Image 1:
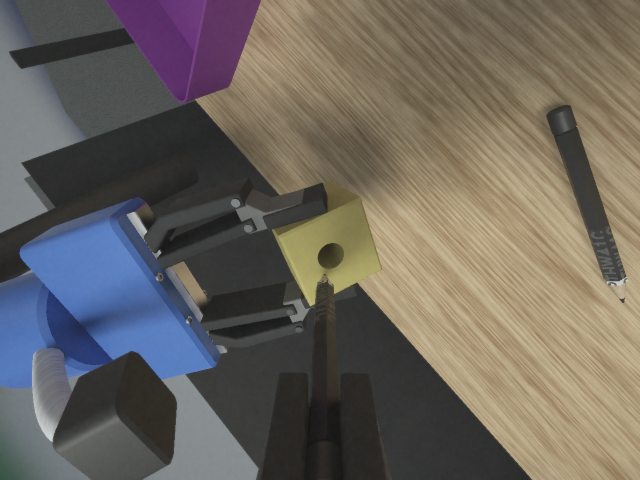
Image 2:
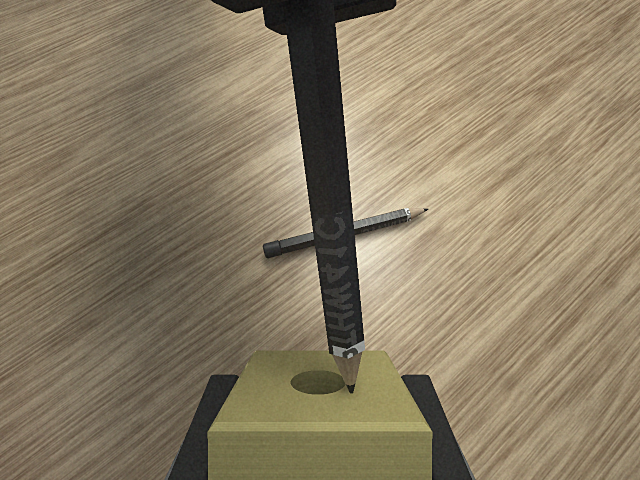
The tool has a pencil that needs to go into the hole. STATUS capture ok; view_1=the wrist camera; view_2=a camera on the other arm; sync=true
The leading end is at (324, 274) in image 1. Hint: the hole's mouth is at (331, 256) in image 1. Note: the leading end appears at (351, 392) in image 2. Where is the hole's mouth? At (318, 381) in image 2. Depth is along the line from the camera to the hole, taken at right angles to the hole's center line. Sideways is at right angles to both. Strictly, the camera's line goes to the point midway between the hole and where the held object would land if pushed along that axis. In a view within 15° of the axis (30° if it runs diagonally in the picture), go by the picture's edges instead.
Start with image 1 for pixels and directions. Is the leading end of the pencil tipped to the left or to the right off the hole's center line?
right

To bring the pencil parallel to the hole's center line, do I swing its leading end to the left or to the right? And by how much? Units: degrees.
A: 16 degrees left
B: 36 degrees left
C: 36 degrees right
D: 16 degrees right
A

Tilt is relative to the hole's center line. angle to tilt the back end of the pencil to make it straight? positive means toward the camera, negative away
-12°

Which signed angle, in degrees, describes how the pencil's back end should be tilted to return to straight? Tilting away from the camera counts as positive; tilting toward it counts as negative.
+12°

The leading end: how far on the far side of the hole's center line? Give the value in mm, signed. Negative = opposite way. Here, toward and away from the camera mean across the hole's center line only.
6.5

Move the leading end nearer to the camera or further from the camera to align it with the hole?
nearer

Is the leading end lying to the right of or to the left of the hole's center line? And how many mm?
9.0 mm left

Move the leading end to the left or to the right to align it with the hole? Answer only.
right
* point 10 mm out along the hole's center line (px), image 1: (337, 263)
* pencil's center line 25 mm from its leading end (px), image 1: (324, 298)
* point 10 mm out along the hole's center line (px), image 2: (318, 345)
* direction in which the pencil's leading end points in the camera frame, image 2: [0.12, 0.94, 0.32]
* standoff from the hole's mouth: 0.3 mm
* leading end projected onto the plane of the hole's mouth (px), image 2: (351, 393)
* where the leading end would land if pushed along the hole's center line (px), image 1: (324, 274)

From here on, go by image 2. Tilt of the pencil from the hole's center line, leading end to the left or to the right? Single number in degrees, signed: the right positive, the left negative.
6

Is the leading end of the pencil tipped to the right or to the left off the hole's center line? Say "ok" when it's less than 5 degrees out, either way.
right

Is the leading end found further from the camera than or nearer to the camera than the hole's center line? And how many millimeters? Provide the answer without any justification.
6.6 mm nearer

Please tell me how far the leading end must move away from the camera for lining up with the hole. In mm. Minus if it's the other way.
6.6
